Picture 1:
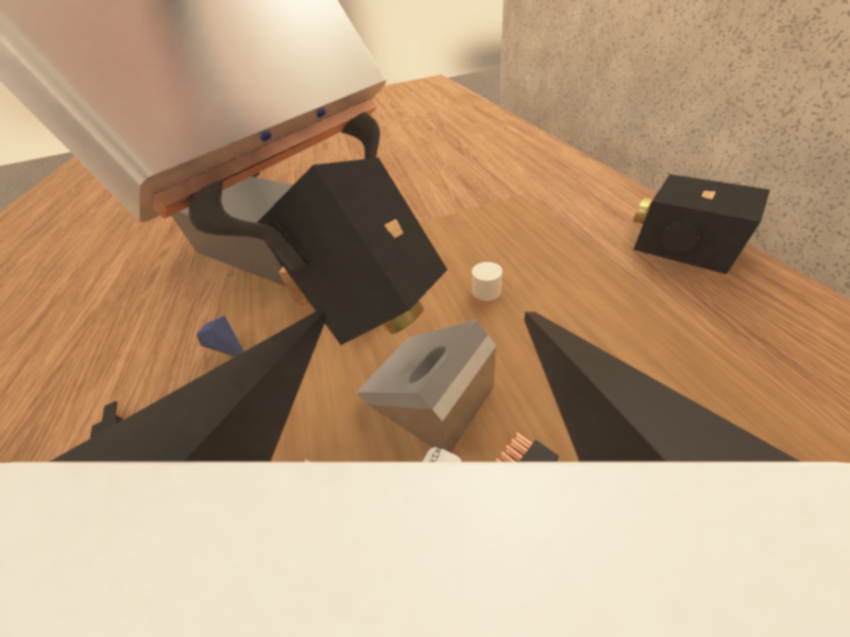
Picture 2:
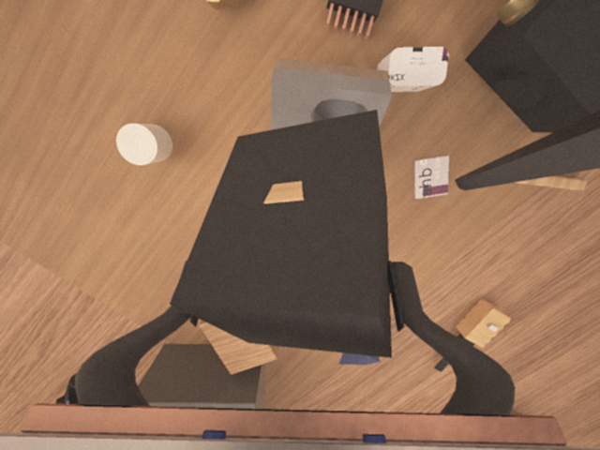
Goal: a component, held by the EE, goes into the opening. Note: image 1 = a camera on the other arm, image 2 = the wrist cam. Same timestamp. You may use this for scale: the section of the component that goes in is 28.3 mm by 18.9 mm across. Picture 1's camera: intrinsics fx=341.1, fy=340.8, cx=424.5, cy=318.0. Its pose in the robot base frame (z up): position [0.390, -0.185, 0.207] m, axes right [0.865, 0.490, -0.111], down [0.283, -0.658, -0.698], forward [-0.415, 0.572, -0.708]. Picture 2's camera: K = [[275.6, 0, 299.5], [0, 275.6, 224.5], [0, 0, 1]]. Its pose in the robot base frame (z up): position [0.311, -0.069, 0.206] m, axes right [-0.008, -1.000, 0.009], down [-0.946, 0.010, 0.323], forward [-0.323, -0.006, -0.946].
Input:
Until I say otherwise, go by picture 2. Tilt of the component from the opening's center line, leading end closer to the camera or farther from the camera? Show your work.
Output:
If it were straight, the component would be seen about 44° from end-on
It's seen about 42° from end-on
Its back end leans 44 - 42 = 2° closer to the camera, so its leading end points farther from the camera
Answer: Farther

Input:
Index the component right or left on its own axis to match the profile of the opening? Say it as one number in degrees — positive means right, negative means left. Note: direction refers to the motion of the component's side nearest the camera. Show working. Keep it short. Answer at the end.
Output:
Across its leading end, its midline runs from (294, 156) to (347, 148)
Matched to the opening, that would run from (293, 148) to (347, 157)
So it's rolled about 23° left
Answer: 23

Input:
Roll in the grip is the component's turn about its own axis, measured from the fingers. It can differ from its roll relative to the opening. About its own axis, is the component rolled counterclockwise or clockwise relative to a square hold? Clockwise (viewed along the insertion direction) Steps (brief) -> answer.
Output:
Across its leading end, its midline runs from (294, 156) to (347, 148)
Square in the fingers, that would run from (293, 149) to (347, 155)
So it's rolled about 19° counterclockwise
Answer: Counterclockwise

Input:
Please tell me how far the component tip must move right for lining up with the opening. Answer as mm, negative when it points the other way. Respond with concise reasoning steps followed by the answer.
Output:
Leading end at (320, 152), opening at (339, 118)
Gap along the axis ≈ 24.7 mm
Pushed straight in, it lands at (321, 119)
Its miss has a component of 18.5 px left
Scale that way ≈ 1.9 px/mm
Offset = 18.5 / 1.9 = 9.7 mm
Answer: 9.7

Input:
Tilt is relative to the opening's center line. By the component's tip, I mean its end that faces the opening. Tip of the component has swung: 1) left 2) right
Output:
2

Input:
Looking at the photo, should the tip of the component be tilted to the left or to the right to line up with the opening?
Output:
To the left.

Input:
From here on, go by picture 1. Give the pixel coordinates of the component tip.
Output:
(407, 321)

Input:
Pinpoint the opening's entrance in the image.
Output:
(426, 364)

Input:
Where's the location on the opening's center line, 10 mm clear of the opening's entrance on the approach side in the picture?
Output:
(415, 351)

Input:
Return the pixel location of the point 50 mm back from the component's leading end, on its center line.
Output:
(357, 246)

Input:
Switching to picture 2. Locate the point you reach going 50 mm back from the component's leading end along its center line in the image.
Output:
(306, 241)

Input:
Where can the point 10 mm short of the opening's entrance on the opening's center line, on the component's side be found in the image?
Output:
(340, 131)

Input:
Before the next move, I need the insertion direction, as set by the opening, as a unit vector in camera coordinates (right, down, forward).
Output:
[0.06, -0.85, 0.52]

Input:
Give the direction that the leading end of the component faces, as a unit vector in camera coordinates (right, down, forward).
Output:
[0.15, -0.83, 0.54]

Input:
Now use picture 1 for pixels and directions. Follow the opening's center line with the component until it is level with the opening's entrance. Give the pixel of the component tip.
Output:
(433, 353)

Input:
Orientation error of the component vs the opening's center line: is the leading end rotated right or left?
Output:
Left

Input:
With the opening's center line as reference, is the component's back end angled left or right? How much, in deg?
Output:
Right, 5 deg
